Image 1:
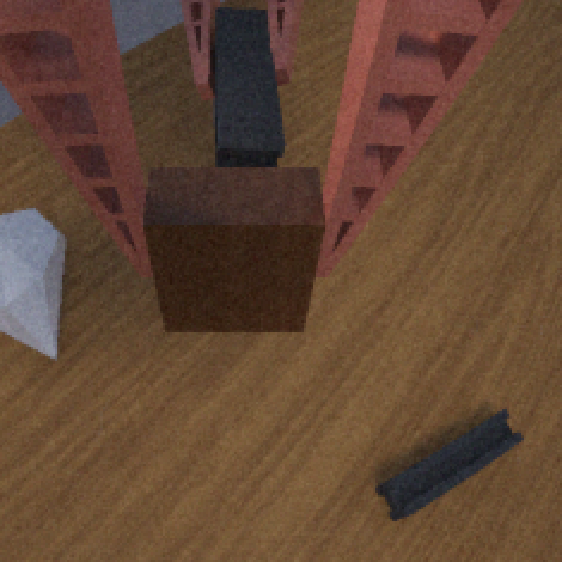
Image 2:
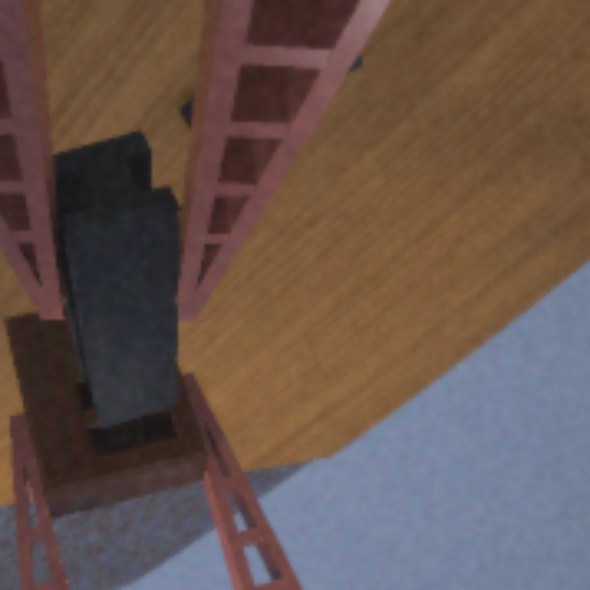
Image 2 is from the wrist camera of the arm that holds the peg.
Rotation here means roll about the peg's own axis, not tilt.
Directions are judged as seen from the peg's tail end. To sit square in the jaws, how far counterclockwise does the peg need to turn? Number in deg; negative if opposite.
-19
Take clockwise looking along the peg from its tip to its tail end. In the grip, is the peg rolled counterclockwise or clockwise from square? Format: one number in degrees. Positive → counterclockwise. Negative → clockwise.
-19
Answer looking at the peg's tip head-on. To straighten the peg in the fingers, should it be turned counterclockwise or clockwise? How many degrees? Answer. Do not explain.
Counterclockwise, 19°
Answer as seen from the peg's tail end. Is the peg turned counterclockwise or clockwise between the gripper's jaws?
Counterclockwise
